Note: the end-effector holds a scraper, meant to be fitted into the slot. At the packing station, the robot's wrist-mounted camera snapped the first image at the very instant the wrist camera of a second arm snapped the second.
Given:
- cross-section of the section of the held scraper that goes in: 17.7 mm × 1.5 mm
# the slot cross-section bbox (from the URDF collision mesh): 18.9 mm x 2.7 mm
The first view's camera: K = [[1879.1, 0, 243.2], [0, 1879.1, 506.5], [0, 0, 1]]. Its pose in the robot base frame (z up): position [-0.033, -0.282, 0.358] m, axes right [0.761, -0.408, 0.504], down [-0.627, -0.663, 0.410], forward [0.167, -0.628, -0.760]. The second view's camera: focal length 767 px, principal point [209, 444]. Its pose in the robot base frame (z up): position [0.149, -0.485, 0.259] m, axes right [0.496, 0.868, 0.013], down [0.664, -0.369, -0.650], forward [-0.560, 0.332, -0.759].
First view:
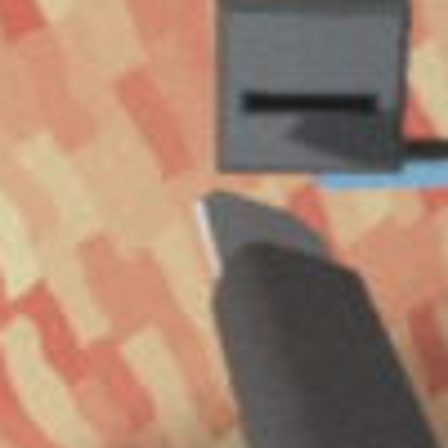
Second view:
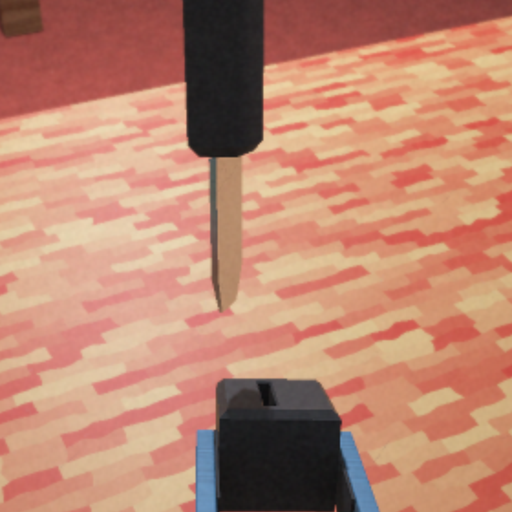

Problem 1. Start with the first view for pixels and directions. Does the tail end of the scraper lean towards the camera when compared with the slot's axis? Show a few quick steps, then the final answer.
If it were straight, the scraper would be seen about 18° from end-on
It's seen about 22° from end-on
Its tail end leans 22 - 18 = 4° away from the camera, so its tip points towards the camera
Answer: no

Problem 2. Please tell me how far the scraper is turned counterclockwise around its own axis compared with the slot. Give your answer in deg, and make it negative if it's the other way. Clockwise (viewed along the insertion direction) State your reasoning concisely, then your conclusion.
Across its tip, its midline runs from [216, 189] to [288, 212]
Matched to the slot, that would run from [214, 202] to [291, 200]
So it's rolled about 19° clockwise
Answer: -19

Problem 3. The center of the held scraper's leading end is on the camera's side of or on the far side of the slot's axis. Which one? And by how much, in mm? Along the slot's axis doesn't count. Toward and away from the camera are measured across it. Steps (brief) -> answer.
The first view: tip at [252, 201], slot at [310, 104]
The second view: tip at [228, 306], slot at [266, 392]
Let g be the gap along the axis, d the offset away from the first view's camera, and s the offset to the right in the first view
s ≈ -9.4 mm
In the first view it looks 11.1 mm out along the axis: 0.27 g + 0.96 d + 0.06 s = 11.1
In the second view it looks 18.7 mm out along the axis: 0.96 g - 0.06 d - 0.27 s = 18.7
Solving: g = 17.3 mm, d = 7.3 mm
Answer: 7.3 mm to the far side

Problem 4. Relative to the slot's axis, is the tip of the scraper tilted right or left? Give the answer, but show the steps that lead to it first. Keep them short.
Tip at [252, 201]
50 mm back along its center line: [310, 359]
If it were straight, that would be at [261, 343]
The difference has a component of 46.4 px right
At about 9.01 px/mm, that's 46.4 / 9.01 = 5.1 mm
Its tail end leans asin(5.1 / 50) = 6° that way, so its tip points left
Answer: left
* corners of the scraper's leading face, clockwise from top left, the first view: [217, 187], [289, 209], [287, 214], [215, 192]
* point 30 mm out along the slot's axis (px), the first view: [321, 167]
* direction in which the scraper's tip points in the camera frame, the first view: [-0.12, -0.49, 0.86]
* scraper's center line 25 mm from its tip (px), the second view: [226, 187]
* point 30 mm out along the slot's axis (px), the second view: [273, 252]
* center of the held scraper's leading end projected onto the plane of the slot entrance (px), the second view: [226, 382]
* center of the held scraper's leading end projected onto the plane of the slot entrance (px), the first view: [250, 162]

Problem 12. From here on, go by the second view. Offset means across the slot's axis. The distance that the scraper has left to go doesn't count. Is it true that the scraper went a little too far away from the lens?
Yes

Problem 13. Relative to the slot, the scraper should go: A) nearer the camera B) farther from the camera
A
